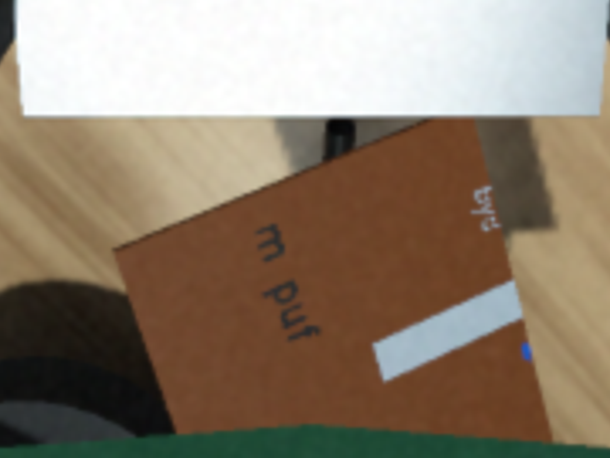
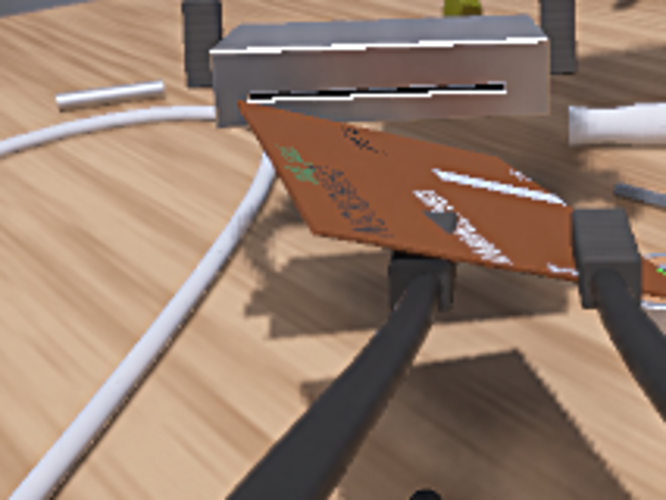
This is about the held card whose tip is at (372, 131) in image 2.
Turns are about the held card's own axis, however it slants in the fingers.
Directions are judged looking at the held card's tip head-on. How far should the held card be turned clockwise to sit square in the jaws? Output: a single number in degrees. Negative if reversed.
+18
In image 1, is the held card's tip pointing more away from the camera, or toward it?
Toward
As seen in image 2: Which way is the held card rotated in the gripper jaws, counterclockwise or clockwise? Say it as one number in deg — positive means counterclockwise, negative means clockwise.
-18
